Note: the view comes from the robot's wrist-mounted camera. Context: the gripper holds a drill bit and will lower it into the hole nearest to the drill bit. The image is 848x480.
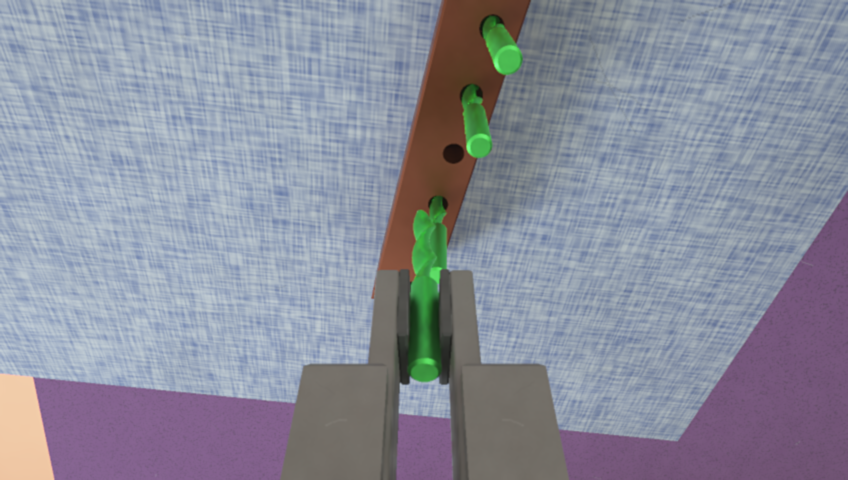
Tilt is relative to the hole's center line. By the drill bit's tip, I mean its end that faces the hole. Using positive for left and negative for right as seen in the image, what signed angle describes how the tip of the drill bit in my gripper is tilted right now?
2°
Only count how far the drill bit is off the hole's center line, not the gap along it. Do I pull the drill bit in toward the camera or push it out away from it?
Pull it in toward the camera, 5.7 mm.
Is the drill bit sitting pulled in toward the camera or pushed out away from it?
Pushed out away from the camera, 5.7 mm.
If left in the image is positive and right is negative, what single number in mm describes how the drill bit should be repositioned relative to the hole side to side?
-9.9 mm
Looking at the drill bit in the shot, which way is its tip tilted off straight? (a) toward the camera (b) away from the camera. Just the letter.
b
